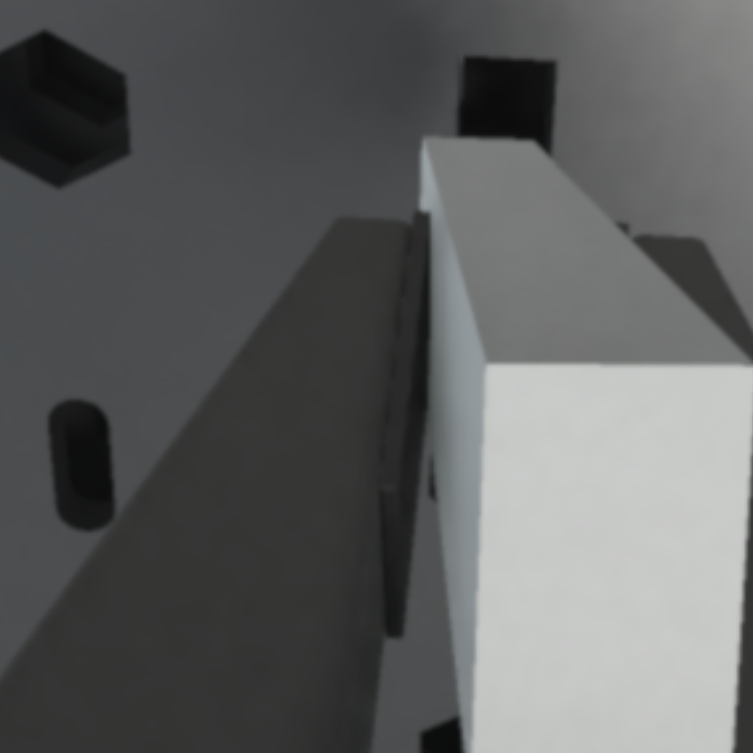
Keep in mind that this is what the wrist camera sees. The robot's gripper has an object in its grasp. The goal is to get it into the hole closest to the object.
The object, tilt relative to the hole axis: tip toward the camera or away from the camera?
Away
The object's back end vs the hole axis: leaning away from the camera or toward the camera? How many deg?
Toward, 16°
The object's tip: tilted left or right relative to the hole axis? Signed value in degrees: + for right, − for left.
-4
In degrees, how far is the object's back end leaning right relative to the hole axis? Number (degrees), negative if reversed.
4
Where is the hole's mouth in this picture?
(504, 134)
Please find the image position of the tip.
(474, 230)
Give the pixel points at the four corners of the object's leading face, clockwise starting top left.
(422, 137), (532, 141), (525, 320), (417, 319)
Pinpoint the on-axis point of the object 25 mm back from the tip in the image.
(498, 292)
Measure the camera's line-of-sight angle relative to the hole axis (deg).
21°
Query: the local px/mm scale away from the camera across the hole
10.4
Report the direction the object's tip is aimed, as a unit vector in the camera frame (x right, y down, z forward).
[-0.18, -0.16, 0.97]
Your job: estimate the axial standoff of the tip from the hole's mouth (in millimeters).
20.5 mm
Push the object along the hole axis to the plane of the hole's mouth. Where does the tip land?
(480, 133)
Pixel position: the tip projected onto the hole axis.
(502, 231)
